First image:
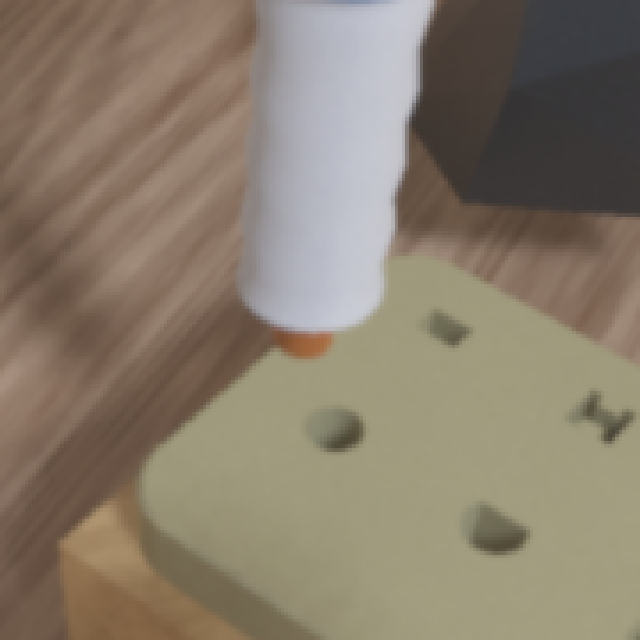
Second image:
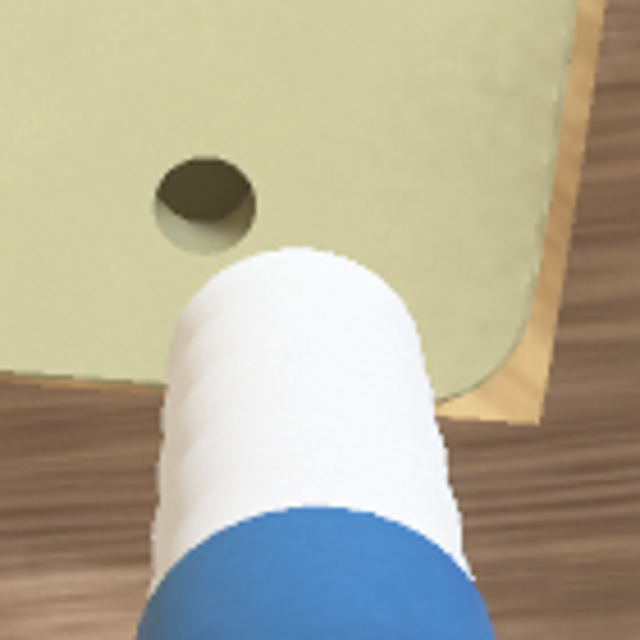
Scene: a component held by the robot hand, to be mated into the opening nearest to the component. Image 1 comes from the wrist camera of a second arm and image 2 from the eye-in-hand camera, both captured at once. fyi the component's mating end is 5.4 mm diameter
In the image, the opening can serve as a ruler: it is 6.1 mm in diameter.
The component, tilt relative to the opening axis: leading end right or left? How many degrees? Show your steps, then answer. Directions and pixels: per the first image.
Leading end at (302, 340)
20 mm back along its center line: (326, 140)
If it were straight, that would be at (324, 146)
The difference has a component of 1.5 px right
At about 12.69 px/mm, that's 1.5 / 12.69 = 0.1 mm
Its rear end leans asin(0.1 / 20) = 0° that way
Answer: 0°
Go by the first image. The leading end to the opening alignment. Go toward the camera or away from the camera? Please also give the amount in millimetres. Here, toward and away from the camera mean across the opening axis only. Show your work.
The first image: leading end at (302, 340), opening at (334, 428)
The second image: leading end at (291, 323), opening at (205, 206)
Let g be the gap along the axis, d the offset away from the first image's camera, and s the offset to the right in the first image
s ≈ -4.0 mm
In the first image it looks 7.4 mm out along the axis: 0.7 g + 0.72 d + 0.01 s = 7.4
In the second image it looks 4.1 mm across the axis (right is positive): -0.92 d - 0.39 s = 4.1
Solving: g = 13.5 mm, d = -2.8 mm
Answer: Away, 2.8 mm
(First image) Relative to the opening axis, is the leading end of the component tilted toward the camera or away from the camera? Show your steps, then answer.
If it were straight, the component would be seen about 47° from end-on
It's seen about 50° from end-on
Its rear end leans 50 - 47 = 3° away from the camera, so its leading end points toward the camera
Answer: Toward
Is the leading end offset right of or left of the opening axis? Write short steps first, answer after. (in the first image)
Leading end at (302, 340), opening at (334, 428)
Gap along the axis ≈ 13.6 mm
Pushed straight in, it lands at (291, 444)
Its miss has a component of 40.6 px left
Scale that way ≈ 10.04 px/mm
Offset = 40.6 / 10.04 = 4.0 mm
Answer: Left
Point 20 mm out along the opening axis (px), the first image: (357, 267)
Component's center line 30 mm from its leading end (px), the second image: (310, 603)
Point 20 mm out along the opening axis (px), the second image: (214, 325)
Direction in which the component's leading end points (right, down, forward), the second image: [0.07, -0.41, 0.91]
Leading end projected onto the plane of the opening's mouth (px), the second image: (277, 243)
